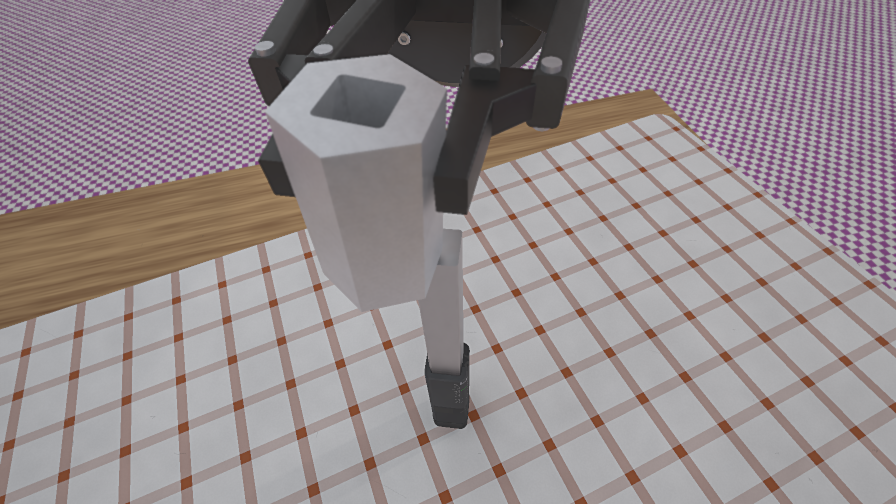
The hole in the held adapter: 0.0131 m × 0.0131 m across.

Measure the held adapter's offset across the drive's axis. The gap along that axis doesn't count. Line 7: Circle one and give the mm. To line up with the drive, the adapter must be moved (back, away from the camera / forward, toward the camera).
Back, away from the camera, 4.2 mm

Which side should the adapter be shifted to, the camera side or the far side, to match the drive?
The far side, 4.2 mm.

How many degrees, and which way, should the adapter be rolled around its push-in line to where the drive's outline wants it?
8° counterclockwise.

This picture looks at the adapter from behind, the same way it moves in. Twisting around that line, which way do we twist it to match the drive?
Counterclockwise.

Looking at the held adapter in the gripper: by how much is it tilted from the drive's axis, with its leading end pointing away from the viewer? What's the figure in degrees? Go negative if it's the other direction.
1

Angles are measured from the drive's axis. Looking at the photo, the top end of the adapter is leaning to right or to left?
right

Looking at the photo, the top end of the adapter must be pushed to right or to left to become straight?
left
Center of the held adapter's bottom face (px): (384, 261)
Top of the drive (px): (437, 245)
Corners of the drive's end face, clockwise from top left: (418, 226), (462, 229), (457, 266), (410, 262)
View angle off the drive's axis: 38 degrees
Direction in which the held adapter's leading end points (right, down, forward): [-0.03, 0.60, 0.80]
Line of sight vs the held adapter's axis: 36 degrees
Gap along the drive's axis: 2.4 mm
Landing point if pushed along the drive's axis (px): (385, 267)
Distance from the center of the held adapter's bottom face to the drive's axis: 15.3 mm
